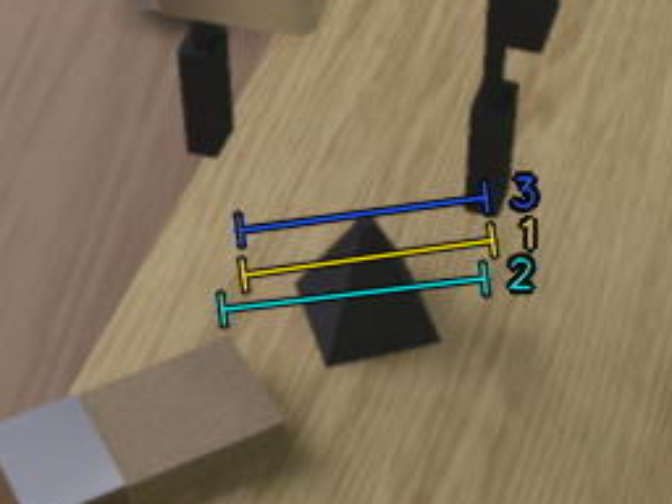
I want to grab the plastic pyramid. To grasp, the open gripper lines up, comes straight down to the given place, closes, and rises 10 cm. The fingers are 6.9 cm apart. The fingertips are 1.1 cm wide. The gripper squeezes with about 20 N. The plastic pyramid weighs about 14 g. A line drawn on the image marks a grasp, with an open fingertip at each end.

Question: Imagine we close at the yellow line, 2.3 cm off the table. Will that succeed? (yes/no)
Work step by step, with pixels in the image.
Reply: Open fingertips: [243, 275] and [492, 240]
Way in: clear.
The fingers overlap it by 1.4 cm from their tips.
Width at the pads: 1.5 cm
Once gripped, the pads press on it about 25° from head-on.
Weight: about 14 g
Center of mass: [366, 287], 0.1 cm horizontally from the middle of where it's gripped
The pads can hold that.
Answer: yes
